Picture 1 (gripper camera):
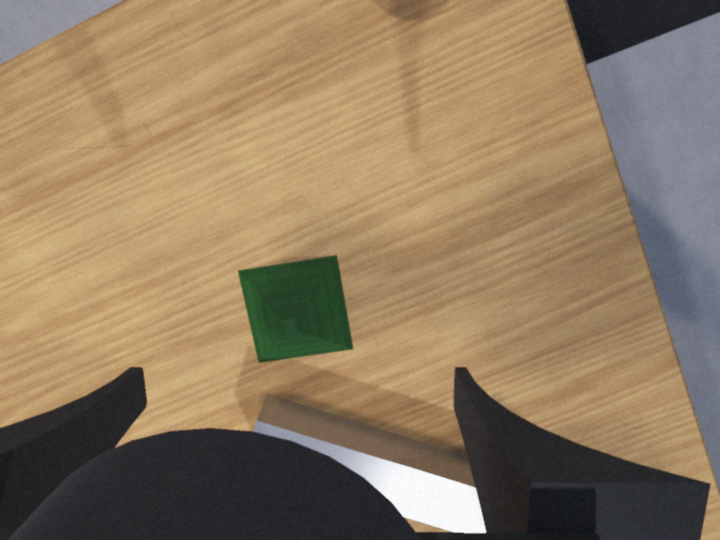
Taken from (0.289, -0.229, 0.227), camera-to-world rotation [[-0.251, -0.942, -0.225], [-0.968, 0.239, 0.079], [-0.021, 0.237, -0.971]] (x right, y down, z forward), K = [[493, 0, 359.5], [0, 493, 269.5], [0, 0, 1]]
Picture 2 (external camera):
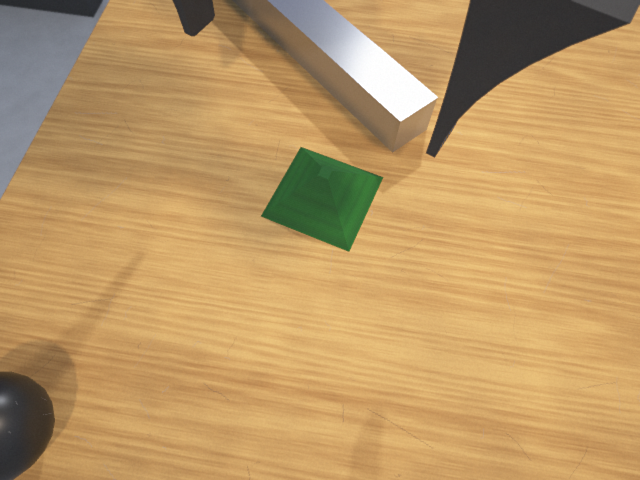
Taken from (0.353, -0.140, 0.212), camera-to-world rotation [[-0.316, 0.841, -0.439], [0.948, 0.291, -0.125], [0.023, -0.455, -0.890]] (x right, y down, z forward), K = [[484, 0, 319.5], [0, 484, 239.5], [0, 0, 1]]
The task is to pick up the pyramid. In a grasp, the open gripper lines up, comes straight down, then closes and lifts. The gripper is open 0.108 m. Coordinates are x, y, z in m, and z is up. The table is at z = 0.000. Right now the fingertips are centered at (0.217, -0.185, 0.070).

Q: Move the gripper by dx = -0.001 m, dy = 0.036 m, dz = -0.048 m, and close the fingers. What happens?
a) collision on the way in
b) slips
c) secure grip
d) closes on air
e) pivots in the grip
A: d
